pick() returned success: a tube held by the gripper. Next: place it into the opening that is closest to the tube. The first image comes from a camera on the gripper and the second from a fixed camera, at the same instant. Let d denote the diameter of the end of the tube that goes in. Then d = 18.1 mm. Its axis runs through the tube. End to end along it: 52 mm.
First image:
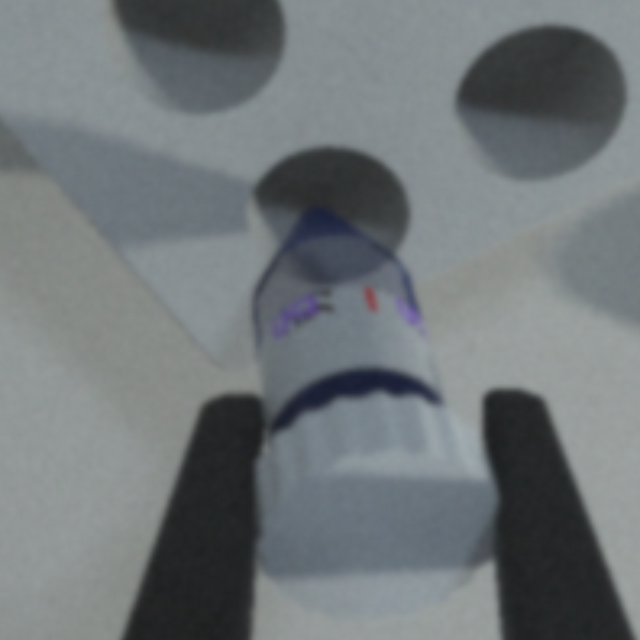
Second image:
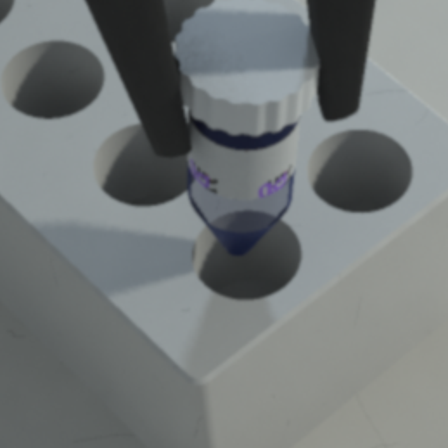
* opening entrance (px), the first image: (328, 218)
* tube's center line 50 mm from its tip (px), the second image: (247, 58)
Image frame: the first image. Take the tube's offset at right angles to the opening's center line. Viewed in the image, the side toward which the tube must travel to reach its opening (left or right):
Right
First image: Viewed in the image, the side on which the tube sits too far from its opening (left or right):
Left
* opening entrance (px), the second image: (246, 254)
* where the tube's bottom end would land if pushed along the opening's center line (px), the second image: (237, 252)
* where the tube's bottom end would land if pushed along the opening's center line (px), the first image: (316, 213)
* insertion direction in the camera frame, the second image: [-0.04, 0.55, 0.83]
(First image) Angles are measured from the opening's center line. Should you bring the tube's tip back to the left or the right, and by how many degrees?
The right, 5°
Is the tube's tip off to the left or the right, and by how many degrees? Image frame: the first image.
The left, 5°
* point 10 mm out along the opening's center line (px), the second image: (244, 222)
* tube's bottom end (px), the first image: (316, 222)
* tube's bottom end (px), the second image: (237, 246)
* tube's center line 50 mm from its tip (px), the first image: (377, 524)
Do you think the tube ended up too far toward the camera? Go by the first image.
Yes
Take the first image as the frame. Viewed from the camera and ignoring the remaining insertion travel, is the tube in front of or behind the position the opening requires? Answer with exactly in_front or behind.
in_front
